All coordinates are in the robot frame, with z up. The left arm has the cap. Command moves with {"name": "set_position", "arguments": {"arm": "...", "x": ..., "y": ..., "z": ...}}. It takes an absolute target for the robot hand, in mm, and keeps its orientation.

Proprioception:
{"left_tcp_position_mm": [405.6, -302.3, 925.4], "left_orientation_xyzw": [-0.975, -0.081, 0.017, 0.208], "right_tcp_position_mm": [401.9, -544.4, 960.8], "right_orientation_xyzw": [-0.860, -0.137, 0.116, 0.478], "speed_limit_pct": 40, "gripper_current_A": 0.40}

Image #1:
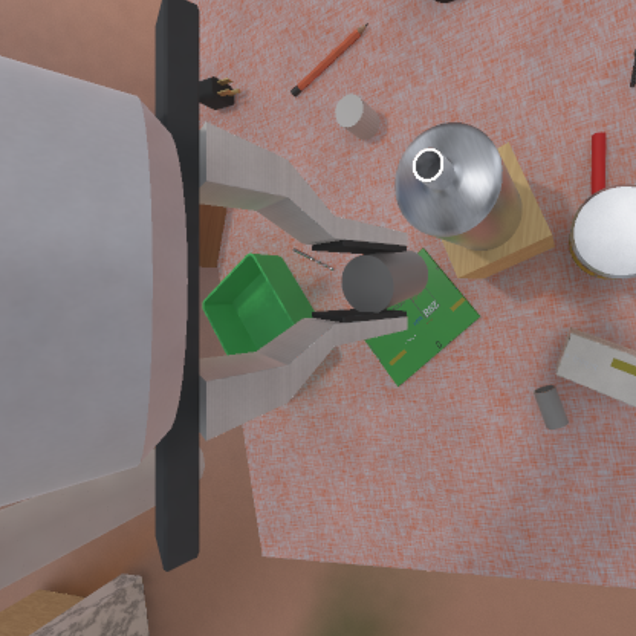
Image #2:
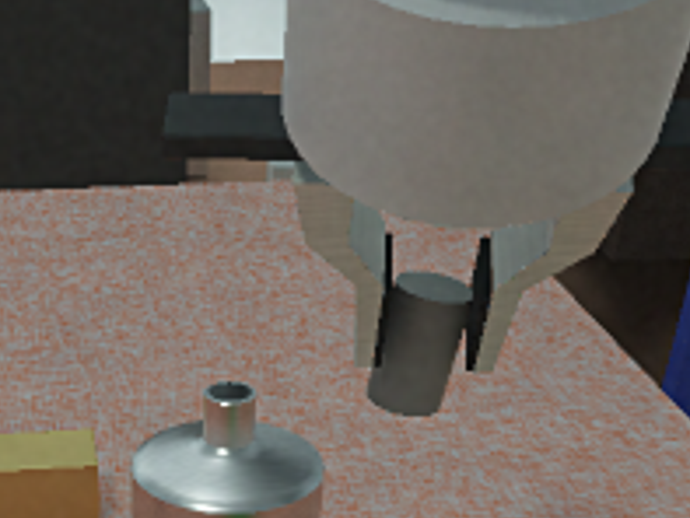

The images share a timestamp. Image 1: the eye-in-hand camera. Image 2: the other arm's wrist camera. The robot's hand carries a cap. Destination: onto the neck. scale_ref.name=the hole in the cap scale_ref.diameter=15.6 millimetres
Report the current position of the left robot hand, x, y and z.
[405.6, -302.3, 925.4]
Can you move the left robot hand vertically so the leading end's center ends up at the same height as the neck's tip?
{"name": "set_position", "arguments": {"arm": "left", "x": 405.6, "y": -302.3, "z": 921.8}}
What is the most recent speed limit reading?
40%
